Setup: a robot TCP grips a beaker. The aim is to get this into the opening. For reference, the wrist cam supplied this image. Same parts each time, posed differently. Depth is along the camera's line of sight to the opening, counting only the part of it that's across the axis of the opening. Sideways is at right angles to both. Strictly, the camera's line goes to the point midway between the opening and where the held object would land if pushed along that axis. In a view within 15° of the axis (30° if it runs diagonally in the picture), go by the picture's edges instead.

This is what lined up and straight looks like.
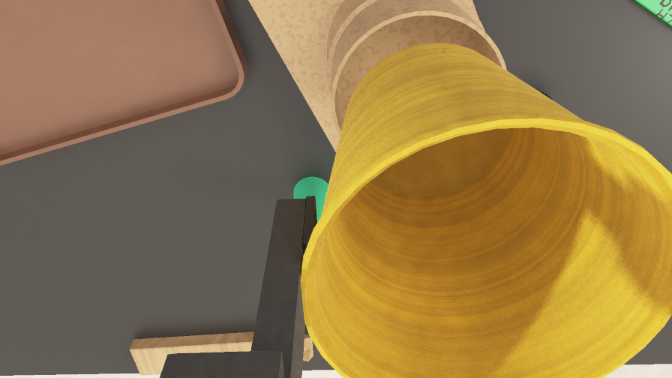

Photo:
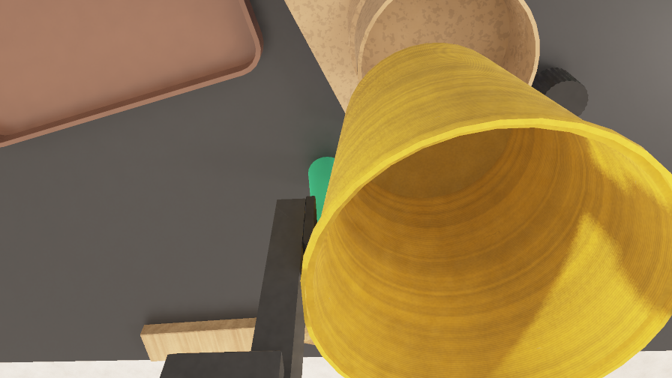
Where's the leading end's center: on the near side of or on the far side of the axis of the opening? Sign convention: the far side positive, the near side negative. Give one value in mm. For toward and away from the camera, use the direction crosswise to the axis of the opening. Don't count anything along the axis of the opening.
6.1
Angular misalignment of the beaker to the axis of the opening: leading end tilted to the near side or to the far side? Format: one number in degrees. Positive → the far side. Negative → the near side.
0
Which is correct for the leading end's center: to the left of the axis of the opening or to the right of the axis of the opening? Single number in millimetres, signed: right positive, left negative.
-13.9
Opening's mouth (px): (447, 66)

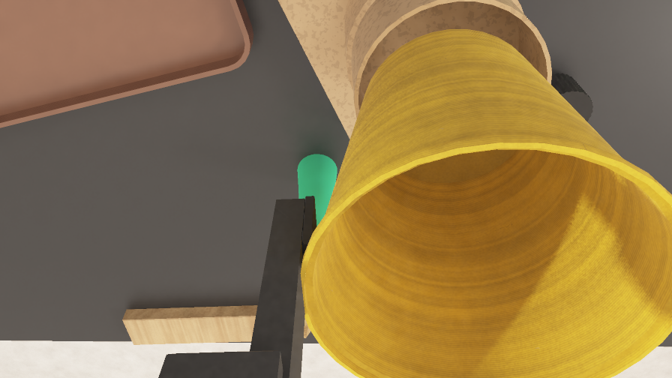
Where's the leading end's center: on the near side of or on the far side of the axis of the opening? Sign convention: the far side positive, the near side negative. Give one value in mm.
1.6
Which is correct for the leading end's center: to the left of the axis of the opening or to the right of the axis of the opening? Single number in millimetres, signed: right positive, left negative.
-2.8
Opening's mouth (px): (451, 96)
